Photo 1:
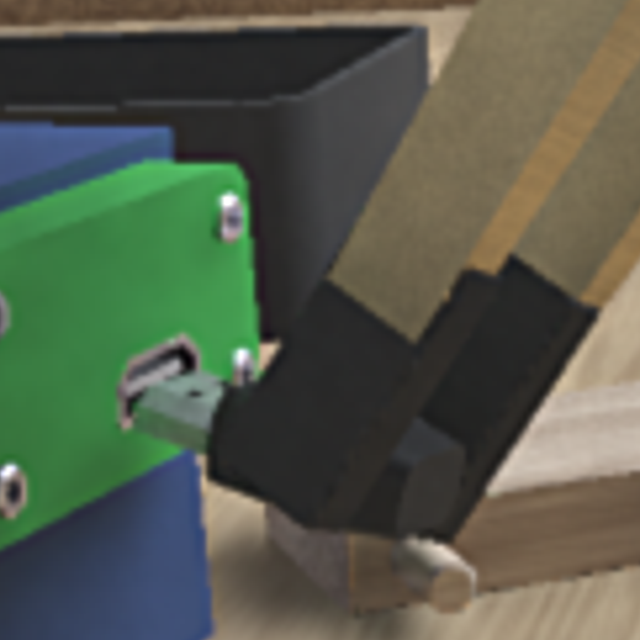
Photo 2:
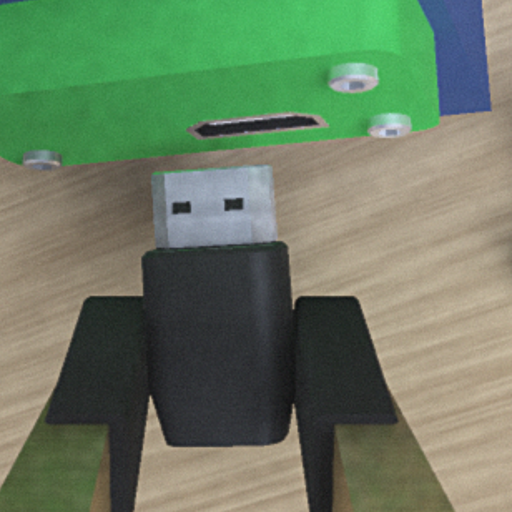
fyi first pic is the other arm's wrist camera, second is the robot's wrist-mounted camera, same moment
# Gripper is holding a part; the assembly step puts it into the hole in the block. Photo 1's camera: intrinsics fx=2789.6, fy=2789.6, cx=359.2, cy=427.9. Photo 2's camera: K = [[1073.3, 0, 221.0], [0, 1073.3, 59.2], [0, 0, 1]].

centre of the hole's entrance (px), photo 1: (159, 378)
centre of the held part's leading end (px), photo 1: (170, 397)
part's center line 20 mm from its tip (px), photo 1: (339, 459)
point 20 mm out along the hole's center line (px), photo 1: (327, 389)
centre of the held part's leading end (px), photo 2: (209, 168)
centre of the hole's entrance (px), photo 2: (253, 124)
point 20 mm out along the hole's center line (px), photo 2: (254, 299)
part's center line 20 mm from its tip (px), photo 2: (221, 343)
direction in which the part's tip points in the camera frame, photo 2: [-0.07, -0.99, 0.11]
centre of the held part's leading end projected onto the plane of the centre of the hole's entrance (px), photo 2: (209, 130)
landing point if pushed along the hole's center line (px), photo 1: (131, 394)
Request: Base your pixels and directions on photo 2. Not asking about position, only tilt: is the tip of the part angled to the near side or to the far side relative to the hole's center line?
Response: near side
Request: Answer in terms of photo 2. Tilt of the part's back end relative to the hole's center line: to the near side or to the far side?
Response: far side
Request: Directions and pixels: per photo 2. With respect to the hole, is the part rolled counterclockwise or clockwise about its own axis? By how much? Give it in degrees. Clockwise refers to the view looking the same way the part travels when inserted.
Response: 7 degrees clockwise
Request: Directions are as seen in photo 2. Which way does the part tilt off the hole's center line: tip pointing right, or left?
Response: left
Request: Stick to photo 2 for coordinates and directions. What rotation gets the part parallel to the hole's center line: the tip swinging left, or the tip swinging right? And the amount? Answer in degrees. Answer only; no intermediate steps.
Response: 4 degrees right
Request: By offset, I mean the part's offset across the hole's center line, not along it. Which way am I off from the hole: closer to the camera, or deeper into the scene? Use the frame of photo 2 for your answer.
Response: Deeper into the scene.
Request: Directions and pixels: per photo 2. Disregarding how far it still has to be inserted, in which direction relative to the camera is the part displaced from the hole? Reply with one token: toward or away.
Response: away
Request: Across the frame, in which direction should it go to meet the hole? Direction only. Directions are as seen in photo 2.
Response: right
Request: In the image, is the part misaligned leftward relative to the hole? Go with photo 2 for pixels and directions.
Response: Yes
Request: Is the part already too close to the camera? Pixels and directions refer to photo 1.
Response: Yes
